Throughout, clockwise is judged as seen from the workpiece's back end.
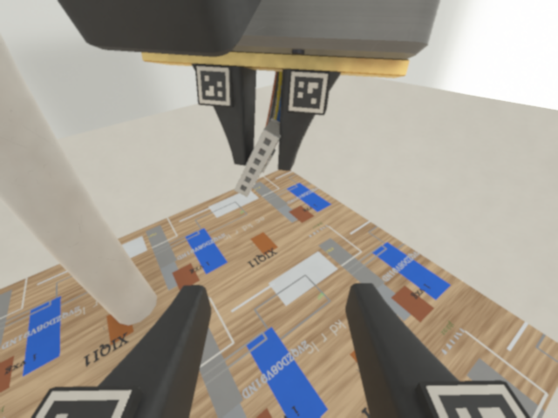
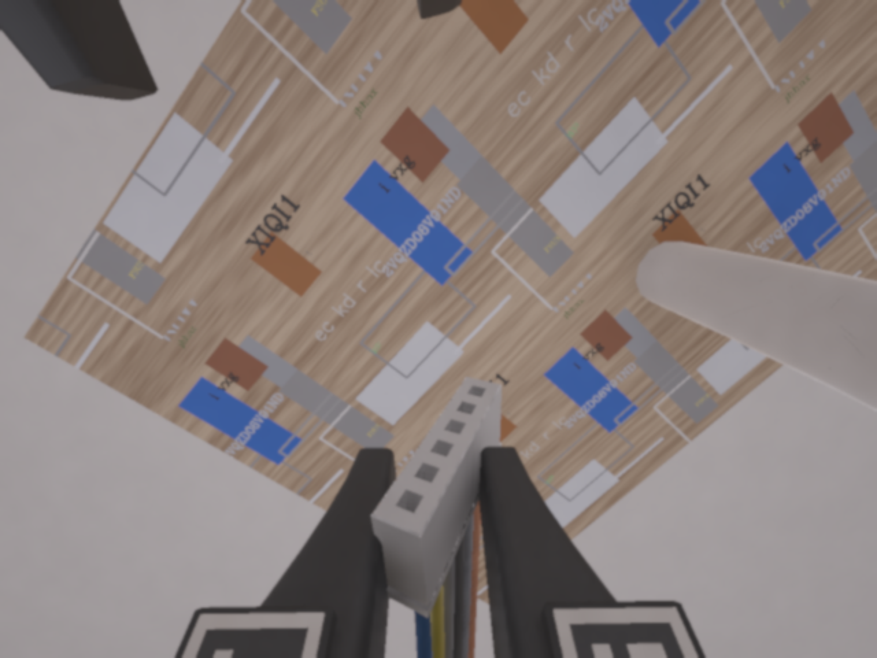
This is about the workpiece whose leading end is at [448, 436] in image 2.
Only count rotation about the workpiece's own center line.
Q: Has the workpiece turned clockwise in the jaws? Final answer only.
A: no
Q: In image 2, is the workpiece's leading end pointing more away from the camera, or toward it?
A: toward
